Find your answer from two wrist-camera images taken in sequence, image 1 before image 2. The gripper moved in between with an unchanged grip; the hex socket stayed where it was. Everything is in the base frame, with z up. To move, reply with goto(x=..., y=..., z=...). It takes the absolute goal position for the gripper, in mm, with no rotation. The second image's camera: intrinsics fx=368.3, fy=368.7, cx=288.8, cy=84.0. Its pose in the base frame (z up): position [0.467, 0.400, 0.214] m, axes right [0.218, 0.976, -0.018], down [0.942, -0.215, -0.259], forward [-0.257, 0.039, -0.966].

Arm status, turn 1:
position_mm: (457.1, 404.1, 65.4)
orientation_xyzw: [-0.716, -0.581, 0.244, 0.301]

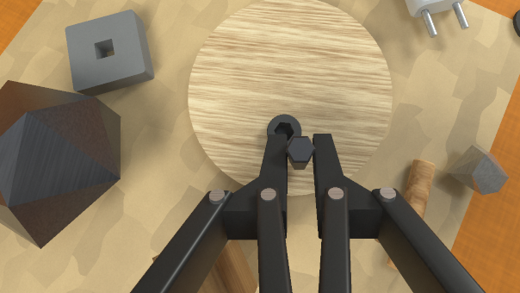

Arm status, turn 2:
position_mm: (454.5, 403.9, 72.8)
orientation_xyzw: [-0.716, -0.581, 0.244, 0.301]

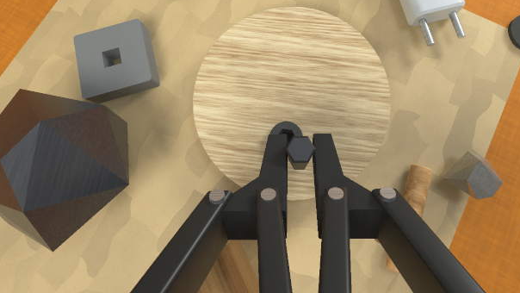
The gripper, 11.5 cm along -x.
goto(x=339.5, y=403.9, z=72.8)

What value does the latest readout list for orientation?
[-0.716, -0.581, 0.244, 0.301]
